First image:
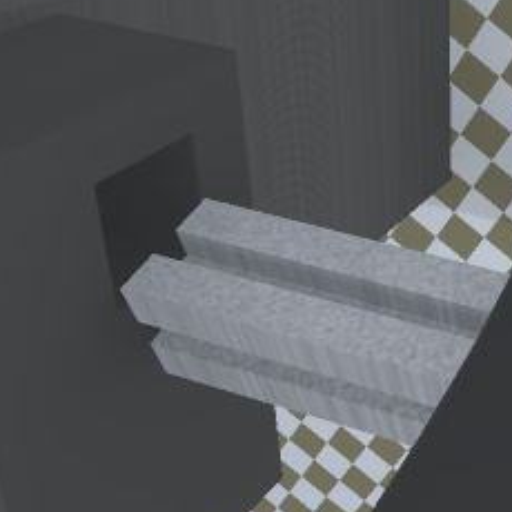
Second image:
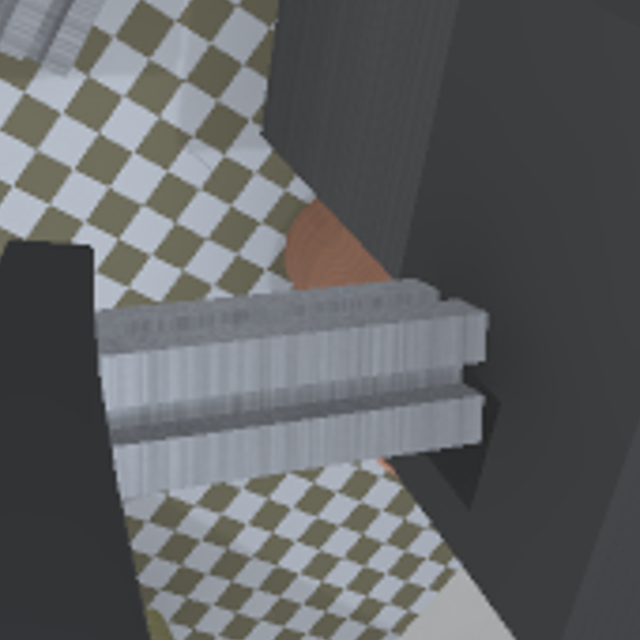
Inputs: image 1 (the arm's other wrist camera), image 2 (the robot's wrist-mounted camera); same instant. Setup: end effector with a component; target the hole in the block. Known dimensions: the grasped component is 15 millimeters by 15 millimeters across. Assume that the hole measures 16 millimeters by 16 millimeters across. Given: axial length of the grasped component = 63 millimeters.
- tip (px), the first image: (185, 285)
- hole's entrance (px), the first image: (158, 217)
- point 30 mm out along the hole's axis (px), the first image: (389, 277)
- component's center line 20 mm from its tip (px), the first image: (332, 325)
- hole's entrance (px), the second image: (448, 415)
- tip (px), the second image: (445, 356)
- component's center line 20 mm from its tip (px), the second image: (288, 376)
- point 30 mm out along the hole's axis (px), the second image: (215, 448)
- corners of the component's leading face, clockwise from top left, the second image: (414, 278), (487, 312), (480, 442), (409, 395)
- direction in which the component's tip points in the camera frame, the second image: [0.95, -0.06, 0.30]
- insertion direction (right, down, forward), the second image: [0.95, -0.06, 0.30]
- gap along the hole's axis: 2.3 mm
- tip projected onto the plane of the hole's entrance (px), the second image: (462, 354)
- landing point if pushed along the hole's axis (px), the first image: (170, 280)

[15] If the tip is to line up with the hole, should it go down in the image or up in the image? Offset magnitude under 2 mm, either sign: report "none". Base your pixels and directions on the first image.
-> up

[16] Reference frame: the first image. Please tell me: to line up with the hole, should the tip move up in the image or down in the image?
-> up

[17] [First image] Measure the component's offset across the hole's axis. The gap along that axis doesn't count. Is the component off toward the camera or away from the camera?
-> away from the camera

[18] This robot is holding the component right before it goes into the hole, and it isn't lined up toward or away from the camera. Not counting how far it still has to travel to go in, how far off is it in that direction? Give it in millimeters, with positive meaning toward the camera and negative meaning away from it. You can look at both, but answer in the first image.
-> -5.6 mm

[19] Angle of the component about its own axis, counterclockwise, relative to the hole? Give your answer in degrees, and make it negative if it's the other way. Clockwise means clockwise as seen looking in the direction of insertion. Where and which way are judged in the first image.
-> 17

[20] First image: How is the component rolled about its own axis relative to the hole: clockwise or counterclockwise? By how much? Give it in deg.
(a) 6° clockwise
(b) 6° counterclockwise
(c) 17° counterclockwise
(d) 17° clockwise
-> c

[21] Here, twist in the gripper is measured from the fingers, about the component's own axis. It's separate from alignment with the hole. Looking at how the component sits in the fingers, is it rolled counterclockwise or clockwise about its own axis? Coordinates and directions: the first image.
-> counterclockwise
